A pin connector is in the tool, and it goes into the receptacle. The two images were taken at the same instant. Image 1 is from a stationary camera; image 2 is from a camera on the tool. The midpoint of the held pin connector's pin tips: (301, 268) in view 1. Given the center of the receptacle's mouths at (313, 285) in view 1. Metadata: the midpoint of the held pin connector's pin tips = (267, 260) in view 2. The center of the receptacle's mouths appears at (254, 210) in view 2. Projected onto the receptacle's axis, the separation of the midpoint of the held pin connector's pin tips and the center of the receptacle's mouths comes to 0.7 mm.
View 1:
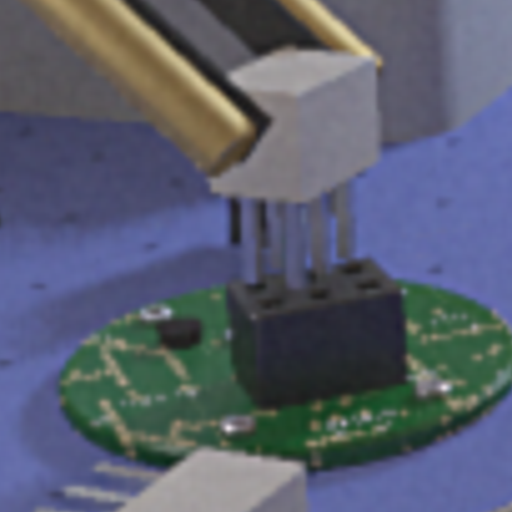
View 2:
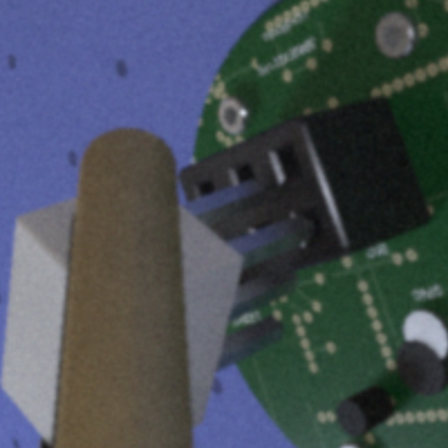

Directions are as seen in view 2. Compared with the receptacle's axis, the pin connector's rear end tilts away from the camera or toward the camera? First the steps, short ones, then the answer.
If it were straight, the pin connector would be seen about 48° from end-on
It's seen about 50° from end-on
Its rear end leans 50 - 48 = 2° away from the camera, so its tip points toward the camera
Final answer: away
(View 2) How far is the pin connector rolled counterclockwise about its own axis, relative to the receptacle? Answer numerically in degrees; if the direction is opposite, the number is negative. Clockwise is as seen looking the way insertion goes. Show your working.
Across its tip, its midline runs from (239, 237) to (297, 284)
Matched to the receptacle, that would run from (252, 221) to (282, 299)
So it's rolled about 43° counterclockwise
Final answer: 43
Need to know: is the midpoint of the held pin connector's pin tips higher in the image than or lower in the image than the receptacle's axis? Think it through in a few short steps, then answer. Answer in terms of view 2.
Tip at (267, 260), receptacle at (254, 210)
Gap along the axis ≈ 0.7 mm
Pushed straight in, it lands at (271, 258)
Its miss has a component of 51.6 px down in the image
Scale that way ≈ 8.03 px/mm
Offset = 51.6 / 8.03 = 6.4 mm
Final answer: lower
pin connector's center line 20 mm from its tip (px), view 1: (294, 148)
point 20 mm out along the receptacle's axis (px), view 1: (303, 166)
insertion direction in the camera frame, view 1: [0.06, 0.93, 0.36]
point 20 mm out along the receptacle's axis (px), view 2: (130, 250)
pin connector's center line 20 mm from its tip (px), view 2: (142, 313)
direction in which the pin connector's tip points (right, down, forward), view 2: [0.78, -0.24, 0.57]
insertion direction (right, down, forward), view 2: [0.78, -0.20, 0.60]
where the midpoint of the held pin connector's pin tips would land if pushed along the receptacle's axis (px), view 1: (301, 272)
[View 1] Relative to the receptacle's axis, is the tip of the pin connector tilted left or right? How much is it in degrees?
1° left
